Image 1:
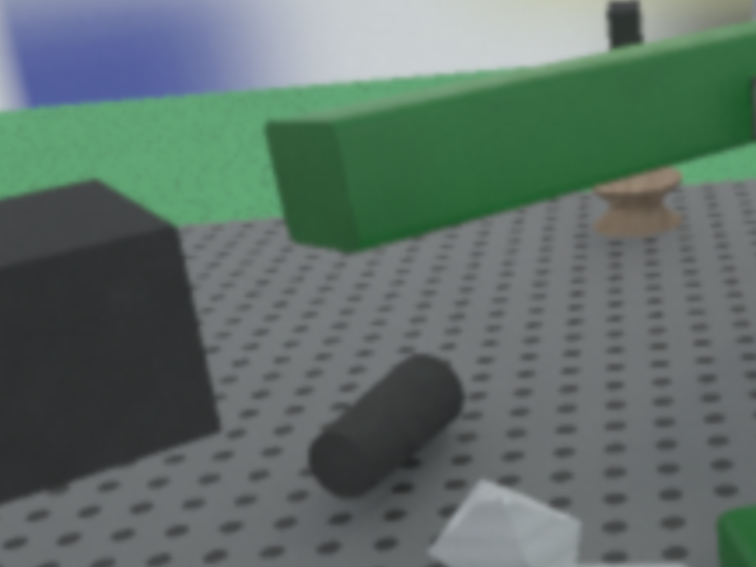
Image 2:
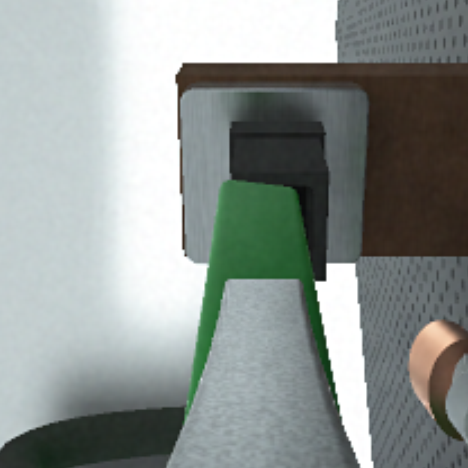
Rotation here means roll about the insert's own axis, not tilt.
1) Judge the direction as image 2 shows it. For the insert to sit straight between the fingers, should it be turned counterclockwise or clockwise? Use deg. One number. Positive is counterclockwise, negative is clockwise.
7

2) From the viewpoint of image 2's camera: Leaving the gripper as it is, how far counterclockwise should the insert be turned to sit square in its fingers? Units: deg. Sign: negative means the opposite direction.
7

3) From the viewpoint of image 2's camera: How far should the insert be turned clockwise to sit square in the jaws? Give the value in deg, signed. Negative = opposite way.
-7

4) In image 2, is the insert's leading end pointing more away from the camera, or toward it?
away

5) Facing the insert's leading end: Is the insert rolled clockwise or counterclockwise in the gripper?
counterclockwise
